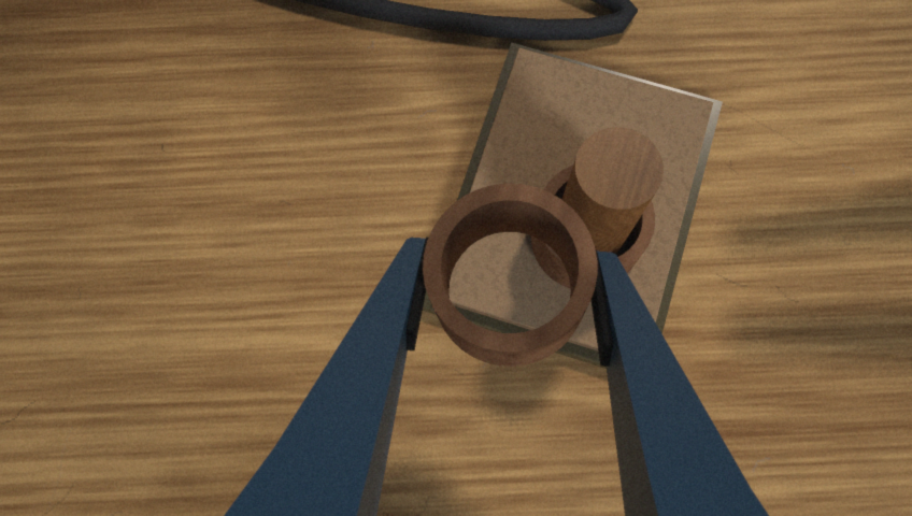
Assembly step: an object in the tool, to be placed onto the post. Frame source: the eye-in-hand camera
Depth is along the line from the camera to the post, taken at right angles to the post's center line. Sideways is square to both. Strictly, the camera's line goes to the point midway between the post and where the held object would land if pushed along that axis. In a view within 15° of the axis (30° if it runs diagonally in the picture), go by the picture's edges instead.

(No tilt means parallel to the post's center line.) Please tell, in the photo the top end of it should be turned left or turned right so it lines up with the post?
right

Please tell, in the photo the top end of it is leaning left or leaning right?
left

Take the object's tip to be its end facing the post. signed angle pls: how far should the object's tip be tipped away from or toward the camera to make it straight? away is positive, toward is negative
-2°

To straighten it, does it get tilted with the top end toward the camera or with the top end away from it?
Top away

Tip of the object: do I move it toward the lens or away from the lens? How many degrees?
Toward the lens, 2°

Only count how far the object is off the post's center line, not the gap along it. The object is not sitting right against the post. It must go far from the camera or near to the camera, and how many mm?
Far from the camera, by 34.8 mm.

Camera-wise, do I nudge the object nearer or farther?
farther

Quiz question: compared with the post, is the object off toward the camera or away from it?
Toward it

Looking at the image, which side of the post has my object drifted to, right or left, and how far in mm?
Left, 11.5 mm
